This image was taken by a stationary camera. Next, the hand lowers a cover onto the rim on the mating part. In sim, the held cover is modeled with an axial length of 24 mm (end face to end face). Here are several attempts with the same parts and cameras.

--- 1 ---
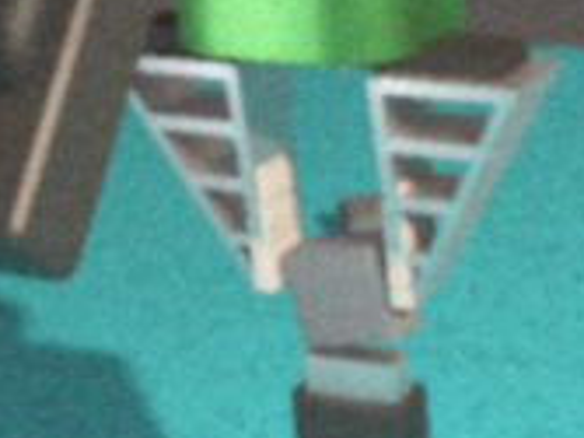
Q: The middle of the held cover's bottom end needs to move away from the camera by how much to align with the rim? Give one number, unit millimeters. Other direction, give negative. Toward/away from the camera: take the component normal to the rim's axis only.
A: 1.6
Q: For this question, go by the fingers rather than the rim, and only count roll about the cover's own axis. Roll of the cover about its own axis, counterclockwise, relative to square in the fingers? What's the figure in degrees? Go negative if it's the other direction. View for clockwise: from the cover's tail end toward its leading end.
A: -4
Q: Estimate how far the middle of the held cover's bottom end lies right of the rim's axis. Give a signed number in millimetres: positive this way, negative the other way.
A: 2.6
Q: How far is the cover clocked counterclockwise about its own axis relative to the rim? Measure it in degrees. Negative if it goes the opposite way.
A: -4
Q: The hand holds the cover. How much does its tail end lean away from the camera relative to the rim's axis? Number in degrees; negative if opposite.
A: 6

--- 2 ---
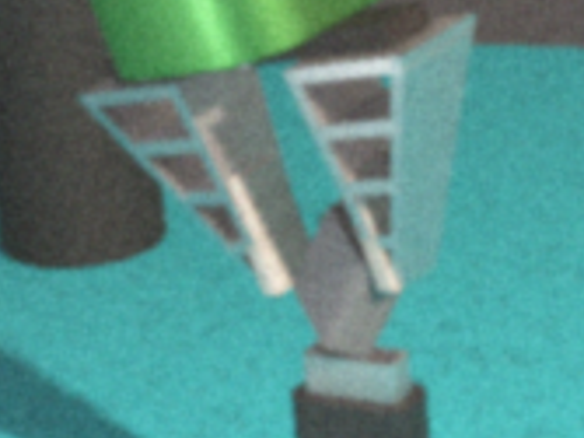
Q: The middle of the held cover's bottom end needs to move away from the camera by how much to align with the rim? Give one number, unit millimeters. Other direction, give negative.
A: -3.1
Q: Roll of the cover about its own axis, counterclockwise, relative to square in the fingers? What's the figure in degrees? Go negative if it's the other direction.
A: -19
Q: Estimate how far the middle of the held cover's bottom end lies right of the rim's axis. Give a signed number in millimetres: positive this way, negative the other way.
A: -5.4
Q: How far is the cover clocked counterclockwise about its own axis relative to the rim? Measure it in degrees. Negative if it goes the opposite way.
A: -41
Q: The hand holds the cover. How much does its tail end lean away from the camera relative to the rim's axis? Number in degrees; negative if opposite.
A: -7
